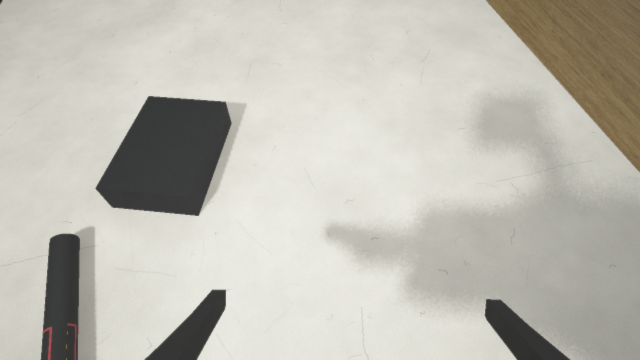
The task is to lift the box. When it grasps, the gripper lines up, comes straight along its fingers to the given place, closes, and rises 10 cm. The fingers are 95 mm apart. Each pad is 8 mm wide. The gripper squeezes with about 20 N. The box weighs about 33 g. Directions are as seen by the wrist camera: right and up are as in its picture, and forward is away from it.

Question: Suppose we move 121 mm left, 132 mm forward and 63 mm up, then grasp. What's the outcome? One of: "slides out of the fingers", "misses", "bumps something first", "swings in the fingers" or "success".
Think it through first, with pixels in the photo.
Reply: Open fingertips: [106, 152] and [235, 156]
Their height above the table: 14 mm
Way in: clear.
The fingers overlap it by 17 mm from their tips.
Width at the pads: 63 mm
Once gripped, the pads press on it head-on.
Weight: about 33 g
Center of mass: [171, 151]
The pads can hold that.
Answer: success
